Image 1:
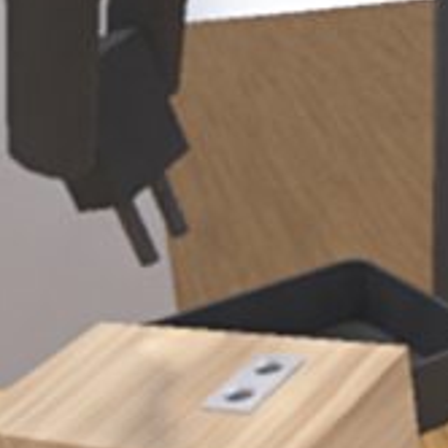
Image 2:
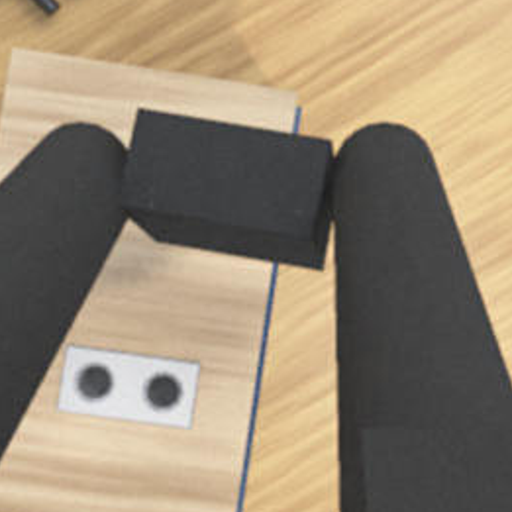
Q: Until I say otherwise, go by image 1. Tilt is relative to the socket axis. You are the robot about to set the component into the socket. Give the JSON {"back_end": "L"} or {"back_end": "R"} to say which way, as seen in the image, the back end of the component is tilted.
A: {"back_end": "L"}
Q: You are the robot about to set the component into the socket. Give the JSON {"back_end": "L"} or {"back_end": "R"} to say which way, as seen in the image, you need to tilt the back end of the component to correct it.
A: {"back_end": "R"}
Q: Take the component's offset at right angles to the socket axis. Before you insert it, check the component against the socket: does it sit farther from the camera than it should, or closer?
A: Farther
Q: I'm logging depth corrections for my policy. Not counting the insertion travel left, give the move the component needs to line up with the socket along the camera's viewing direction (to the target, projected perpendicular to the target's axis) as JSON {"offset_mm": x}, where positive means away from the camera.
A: {"offset_mm": -32.6}
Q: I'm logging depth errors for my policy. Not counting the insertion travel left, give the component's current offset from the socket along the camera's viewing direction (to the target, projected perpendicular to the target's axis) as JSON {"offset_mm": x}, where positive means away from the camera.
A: {"offset_mm": 32.6}
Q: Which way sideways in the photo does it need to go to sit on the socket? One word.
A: right
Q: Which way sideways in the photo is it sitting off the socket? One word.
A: left
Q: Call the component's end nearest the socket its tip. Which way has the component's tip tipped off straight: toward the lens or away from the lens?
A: Away from the lens, by 2°.
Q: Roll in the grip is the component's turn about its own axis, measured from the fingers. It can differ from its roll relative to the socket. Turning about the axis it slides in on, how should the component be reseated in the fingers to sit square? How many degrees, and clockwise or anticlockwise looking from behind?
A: 11 degrees anticlockwise
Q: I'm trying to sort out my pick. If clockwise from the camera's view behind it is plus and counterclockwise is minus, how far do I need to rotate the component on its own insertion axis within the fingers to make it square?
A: -11°
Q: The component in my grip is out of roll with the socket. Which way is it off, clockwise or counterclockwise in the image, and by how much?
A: Clockwise, by 2°.
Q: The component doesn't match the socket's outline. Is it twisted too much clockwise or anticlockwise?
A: clockwise
